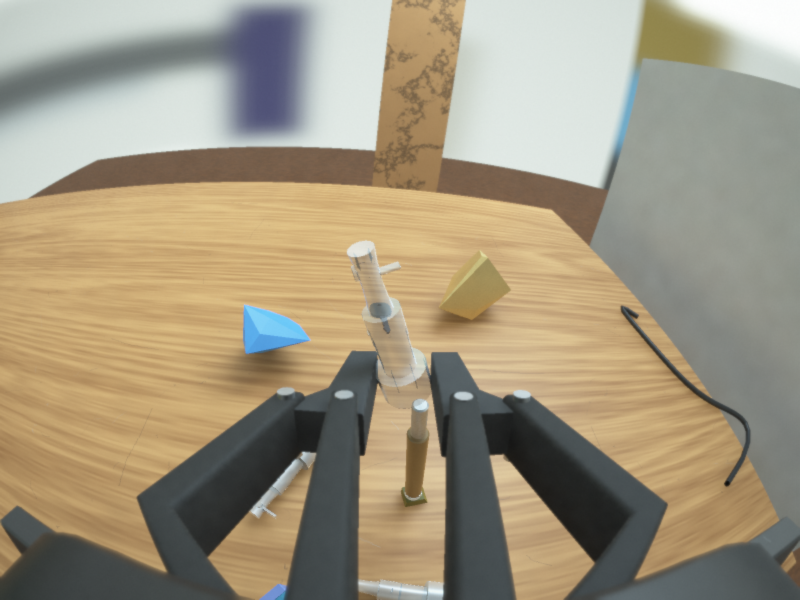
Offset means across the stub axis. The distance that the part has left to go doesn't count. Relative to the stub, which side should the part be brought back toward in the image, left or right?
Right

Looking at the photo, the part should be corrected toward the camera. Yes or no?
No

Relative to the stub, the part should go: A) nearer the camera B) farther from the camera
B

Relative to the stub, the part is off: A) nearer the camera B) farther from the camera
A

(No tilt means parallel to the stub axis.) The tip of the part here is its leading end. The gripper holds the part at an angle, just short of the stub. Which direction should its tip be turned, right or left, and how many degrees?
Left, 13 degrees

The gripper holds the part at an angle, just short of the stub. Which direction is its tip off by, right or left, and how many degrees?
Right, 13 degrees

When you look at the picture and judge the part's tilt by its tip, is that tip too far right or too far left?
The tip is too far right.
